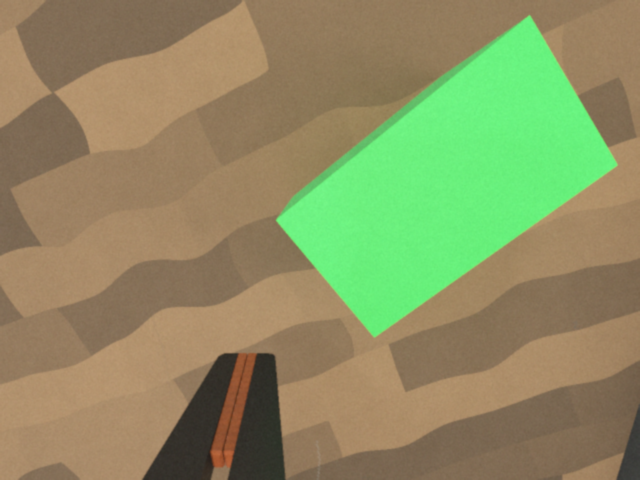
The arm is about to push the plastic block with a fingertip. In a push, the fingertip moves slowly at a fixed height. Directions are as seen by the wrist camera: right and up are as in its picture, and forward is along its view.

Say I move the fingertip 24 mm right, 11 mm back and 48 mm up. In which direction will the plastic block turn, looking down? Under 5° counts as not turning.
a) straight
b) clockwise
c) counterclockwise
b

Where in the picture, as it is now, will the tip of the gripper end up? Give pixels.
[345, 161]

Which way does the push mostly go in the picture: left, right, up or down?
up
